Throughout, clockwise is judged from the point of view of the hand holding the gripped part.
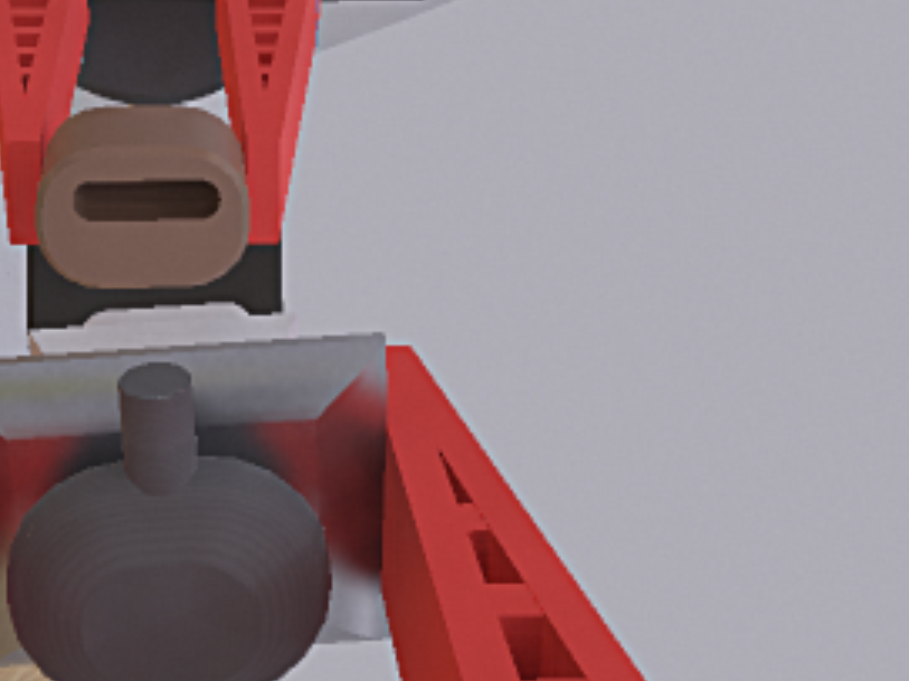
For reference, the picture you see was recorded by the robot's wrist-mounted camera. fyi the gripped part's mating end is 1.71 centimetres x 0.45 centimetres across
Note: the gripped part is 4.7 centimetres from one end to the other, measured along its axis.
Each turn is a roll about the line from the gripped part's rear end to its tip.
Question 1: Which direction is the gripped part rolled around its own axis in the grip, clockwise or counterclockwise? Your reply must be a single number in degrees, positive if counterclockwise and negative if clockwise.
3
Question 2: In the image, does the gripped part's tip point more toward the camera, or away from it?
Away
